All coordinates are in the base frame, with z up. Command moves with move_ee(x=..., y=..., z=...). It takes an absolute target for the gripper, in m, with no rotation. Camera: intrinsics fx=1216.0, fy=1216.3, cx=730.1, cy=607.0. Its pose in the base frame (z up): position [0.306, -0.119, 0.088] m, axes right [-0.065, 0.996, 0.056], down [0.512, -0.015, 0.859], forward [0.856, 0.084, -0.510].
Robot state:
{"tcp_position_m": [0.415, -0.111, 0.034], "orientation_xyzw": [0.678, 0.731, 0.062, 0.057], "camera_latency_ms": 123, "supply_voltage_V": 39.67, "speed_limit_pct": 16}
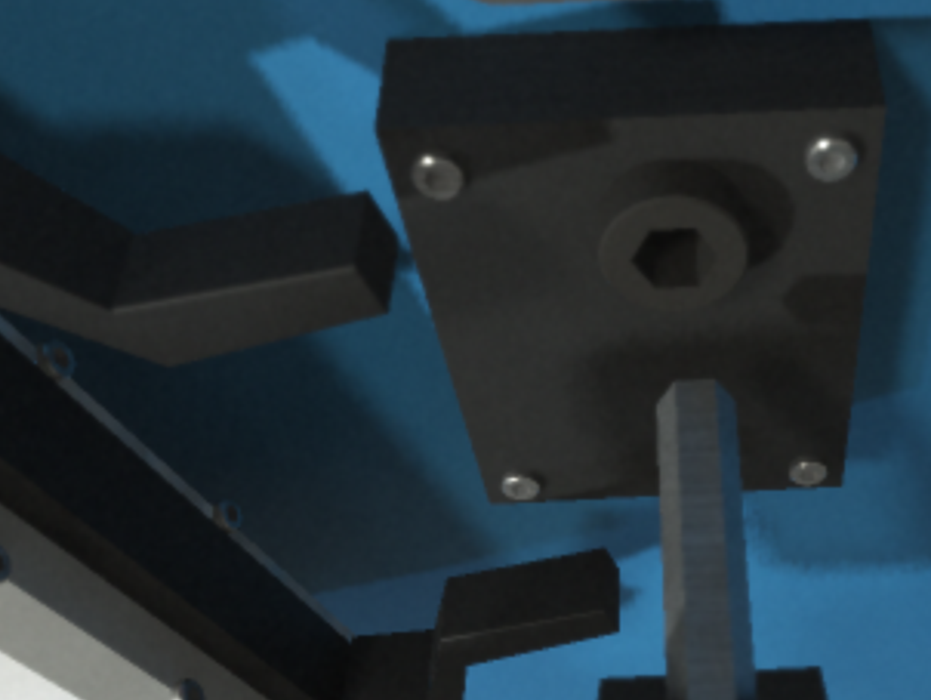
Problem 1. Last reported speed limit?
16%
